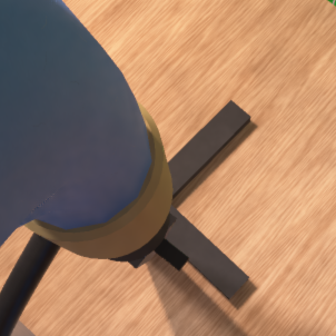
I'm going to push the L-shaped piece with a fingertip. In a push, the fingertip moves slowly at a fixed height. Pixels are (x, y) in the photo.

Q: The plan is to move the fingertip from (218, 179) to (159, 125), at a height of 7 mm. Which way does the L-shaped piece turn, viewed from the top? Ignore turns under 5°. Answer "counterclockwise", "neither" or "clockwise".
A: counterclockwise
